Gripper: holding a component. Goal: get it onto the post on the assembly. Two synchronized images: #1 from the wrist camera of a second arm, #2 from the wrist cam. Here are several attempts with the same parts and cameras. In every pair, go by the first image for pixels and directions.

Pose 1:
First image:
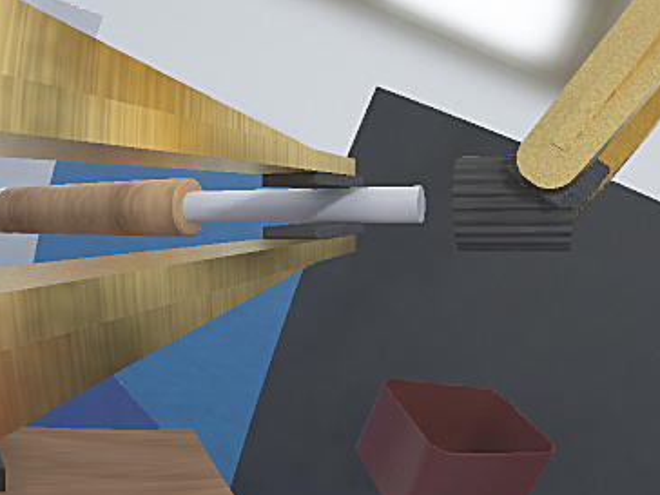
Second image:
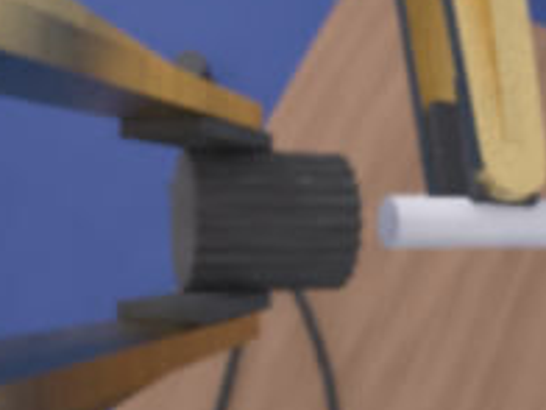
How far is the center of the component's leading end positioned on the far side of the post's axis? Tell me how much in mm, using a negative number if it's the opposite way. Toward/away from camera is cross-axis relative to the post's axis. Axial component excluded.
0.0

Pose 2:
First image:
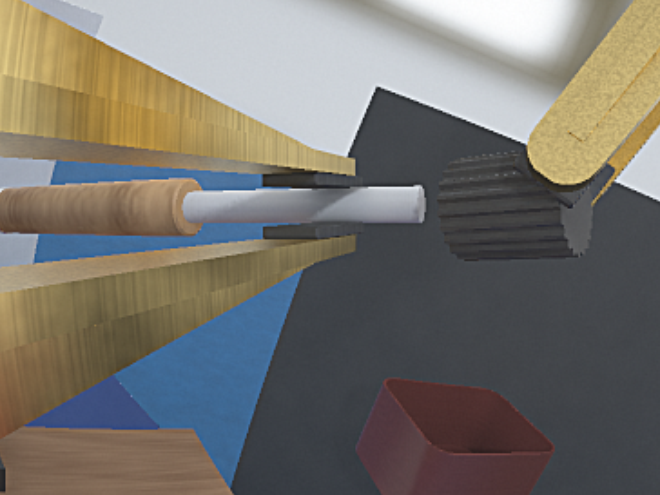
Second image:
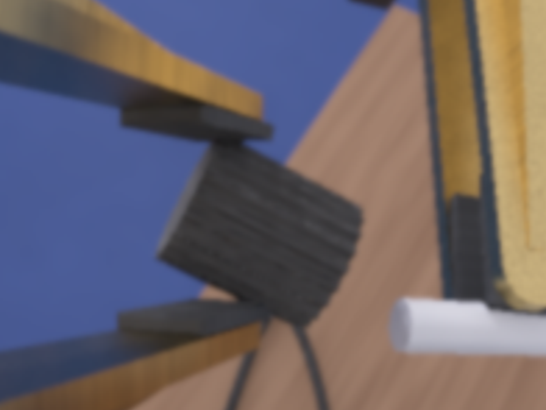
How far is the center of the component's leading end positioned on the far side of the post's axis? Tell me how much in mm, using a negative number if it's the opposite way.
-8.1

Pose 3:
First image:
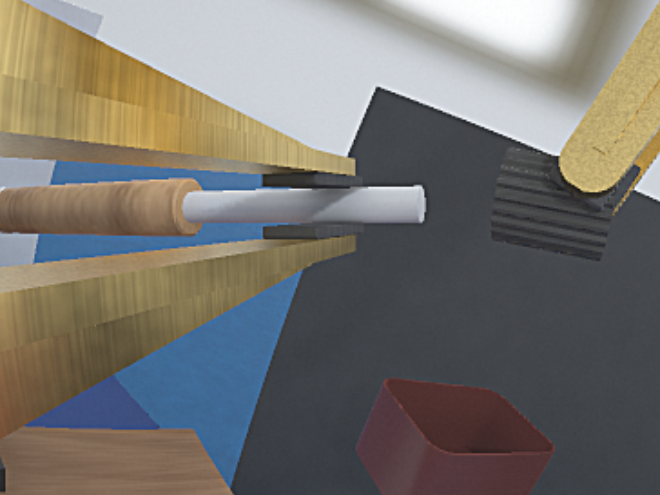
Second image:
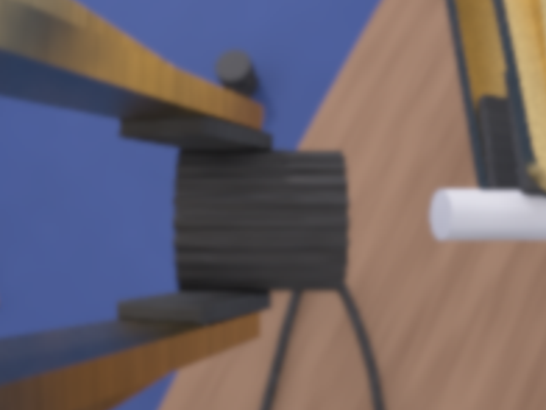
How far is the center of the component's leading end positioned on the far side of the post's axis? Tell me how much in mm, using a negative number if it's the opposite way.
1.8
